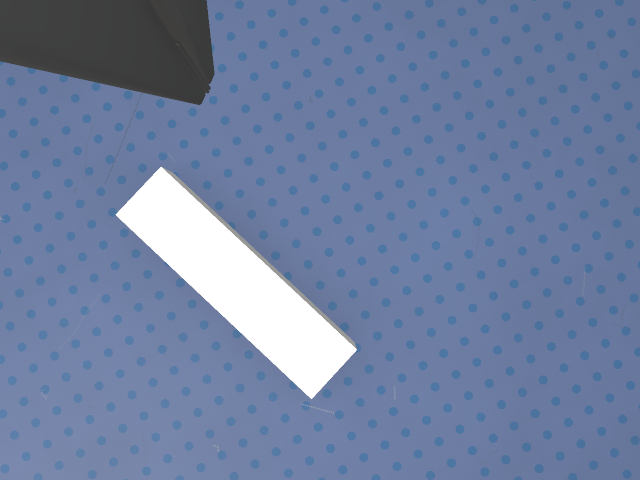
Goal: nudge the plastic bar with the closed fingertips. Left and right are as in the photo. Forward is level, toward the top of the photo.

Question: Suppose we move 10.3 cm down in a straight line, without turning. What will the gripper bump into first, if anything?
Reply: The table
